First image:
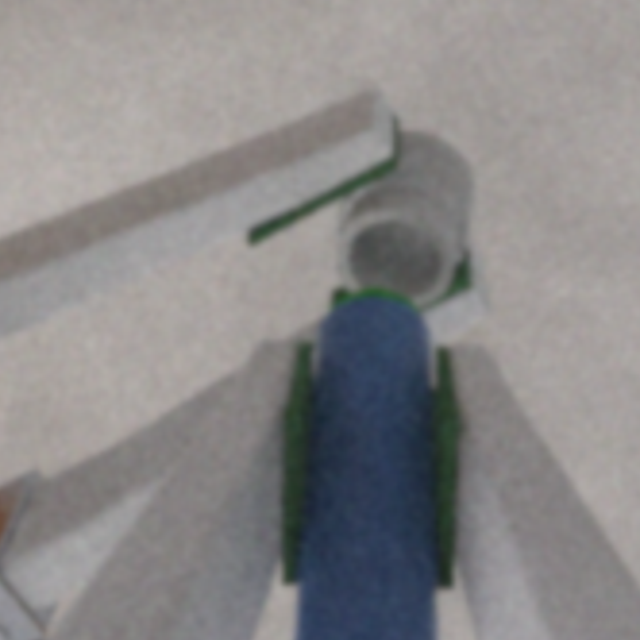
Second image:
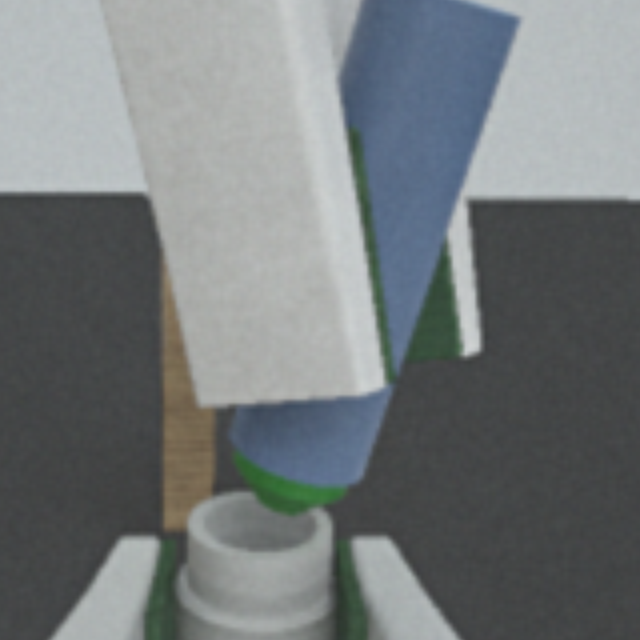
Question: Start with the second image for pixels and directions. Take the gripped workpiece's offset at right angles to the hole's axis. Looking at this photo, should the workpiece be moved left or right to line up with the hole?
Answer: It should be moved left.
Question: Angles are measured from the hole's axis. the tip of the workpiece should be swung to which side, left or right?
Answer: right
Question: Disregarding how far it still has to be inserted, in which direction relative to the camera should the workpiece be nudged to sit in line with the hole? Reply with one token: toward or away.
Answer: away
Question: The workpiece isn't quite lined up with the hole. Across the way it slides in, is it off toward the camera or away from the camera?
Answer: toward
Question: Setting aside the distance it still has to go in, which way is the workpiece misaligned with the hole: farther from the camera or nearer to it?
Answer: Nearer
